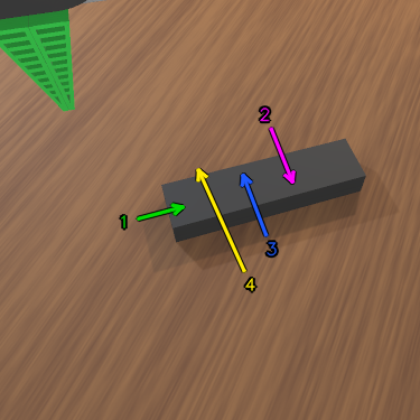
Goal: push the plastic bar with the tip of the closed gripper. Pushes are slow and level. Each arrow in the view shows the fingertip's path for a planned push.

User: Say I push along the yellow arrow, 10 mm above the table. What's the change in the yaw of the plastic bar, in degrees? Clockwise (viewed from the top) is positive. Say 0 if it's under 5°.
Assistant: 39
